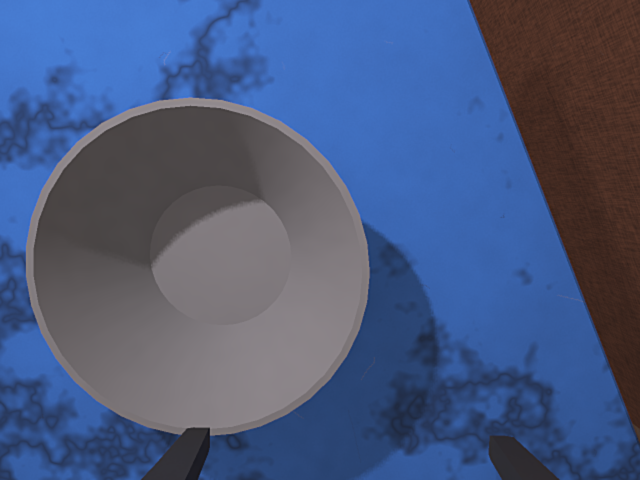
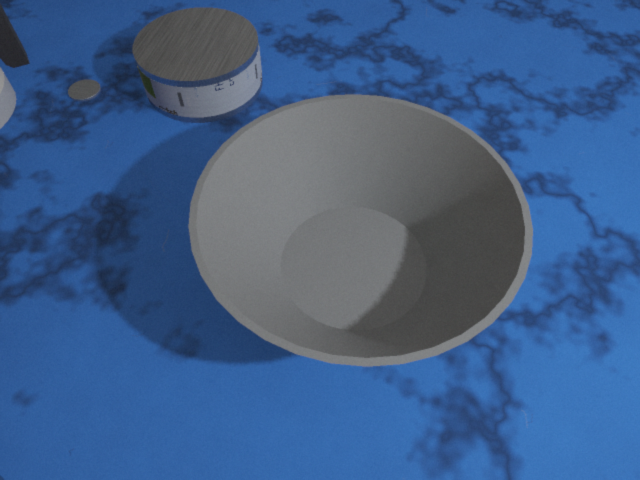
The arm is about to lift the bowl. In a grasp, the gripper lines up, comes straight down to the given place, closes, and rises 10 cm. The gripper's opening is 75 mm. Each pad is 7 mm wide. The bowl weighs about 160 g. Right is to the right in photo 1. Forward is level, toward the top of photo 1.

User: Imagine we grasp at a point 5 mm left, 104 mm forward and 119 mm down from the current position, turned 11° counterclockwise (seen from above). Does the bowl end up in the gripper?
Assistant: No.
